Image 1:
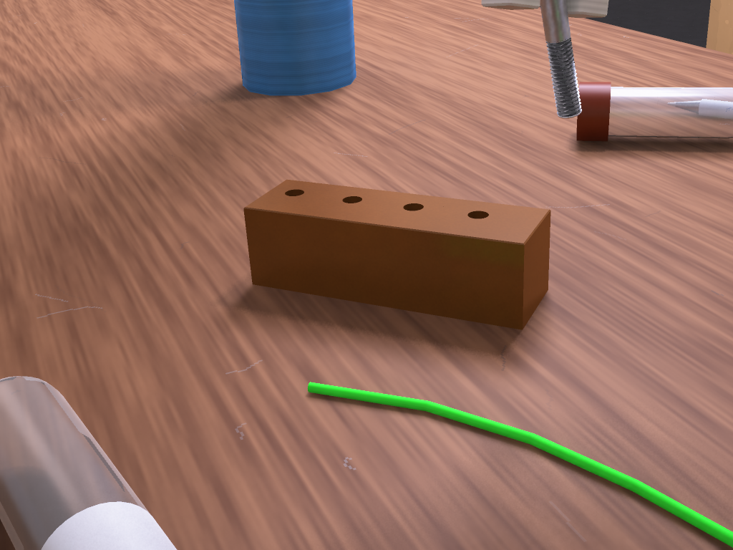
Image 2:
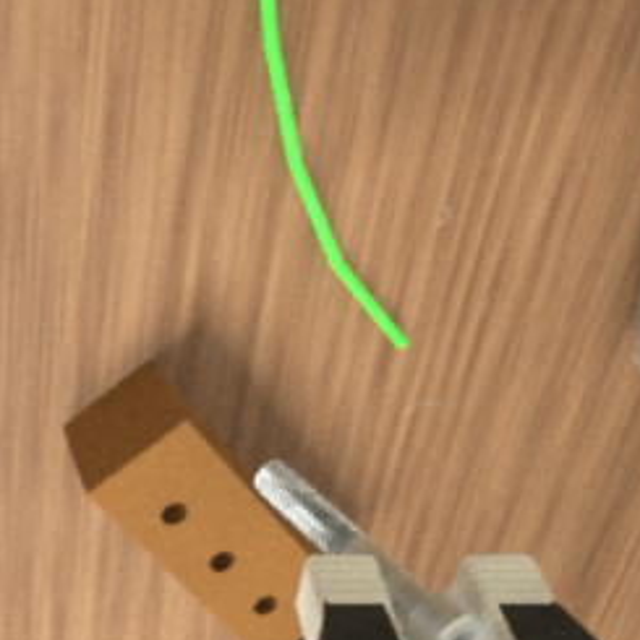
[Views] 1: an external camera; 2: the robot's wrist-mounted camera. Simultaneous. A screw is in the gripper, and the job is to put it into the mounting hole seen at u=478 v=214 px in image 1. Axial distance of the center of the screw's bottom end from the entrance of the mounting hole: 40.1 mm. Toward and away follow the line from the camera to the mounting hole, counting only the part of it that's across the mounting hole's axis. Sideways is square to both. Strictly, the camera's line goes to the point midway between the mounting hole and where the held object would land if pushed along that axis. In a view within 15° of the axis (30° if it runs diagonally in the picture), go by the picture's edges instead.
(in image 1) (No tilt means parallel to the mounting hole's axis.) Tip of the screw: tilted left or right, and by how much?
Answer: Right by 10°

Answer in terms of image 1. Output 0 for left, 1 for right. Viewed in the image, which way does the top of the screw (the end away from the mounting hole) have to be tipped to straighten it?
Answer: 1

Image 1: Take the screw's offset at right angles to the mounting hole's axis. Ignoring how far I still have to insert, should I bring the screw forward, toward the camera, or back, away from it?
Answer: I should bring it back.

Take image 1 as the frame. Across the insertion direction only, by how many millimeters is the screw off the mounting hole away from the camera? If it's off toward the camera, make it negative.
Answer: -33 mm

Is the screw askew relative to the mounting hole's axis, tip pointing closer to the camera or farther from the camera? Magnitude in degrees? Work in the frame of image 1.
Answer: farther, 8 degrees
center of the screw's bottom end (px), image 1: (569, 113)
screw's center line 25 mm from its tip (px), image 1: (554, 14)
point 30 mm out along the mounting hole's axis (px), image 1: (478, 116)
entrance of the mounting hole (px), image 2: (174, 513)
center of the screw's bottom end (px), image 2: (269, 475)
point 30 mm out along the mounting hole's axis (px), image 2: (223, 614)
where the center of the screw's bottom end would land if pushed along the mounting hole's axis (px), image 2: (186, 355)
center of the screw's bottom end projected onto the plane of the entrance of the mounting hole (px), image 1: (563, 262)
